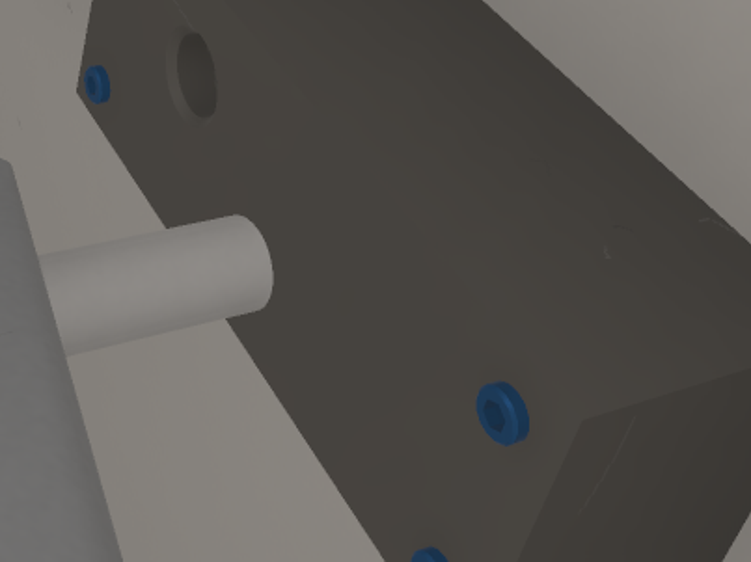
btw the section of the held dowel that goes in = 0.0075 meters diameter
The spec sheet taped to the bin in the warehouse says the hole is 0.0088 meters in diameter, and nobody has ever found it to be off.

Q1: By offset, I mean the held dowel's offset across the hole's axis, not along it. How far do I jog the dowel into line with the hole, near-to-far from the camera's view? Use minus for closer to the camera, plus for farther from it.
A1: +25.4 mm
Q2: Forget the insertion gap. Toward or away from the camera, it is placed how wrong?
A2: Too much toward the camera
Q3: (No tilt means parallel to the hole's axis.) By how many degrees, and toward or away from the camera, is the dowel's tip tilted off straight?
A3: 4 degrees, away from the camera.
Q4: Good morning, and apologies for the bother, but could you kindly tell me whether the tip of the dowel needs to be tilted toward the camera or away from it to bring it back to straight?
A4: Toward
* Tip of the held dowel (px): [244, 262]
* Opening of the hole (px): [190, 76]
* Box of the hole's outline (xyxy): [169, 33, 212, 119]
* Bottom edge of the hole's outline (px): [199, 119]
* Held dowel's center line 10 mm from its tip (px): [136, 286]
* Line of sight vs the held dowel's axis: 57 degrees
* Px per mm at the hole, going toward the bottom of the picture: 10.0
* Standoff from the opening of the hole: 12.2 mm
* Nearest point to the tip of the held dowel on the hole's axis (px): [81, 94]
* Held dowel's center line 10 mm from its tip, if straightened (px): [132, 288]
